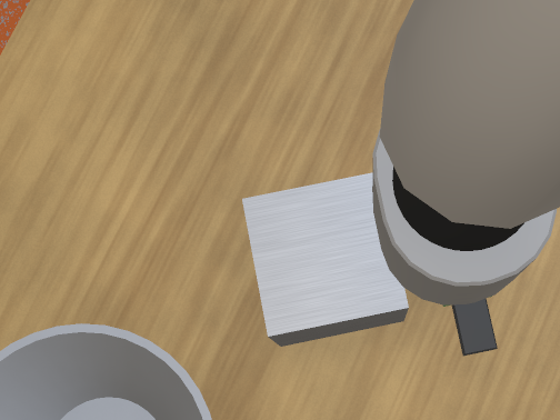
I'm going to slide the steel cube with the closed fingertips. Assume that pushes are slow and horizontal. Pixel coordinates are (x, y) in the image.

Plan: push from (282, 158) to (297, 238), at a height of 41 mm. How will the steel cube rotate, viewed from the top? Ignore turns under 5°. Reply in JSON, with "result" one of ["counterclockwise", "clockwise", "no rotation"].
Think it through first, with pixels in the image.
In the image, it goes mostly down.
The center of mass is at (327, 263). Projected to the push's height, it's at (326, 259).
The push's line passes left of the center of mass.
Pushing down, left of the center of mass, turns it counterclockwise.
Answer: {"result": "counterclockwise"}
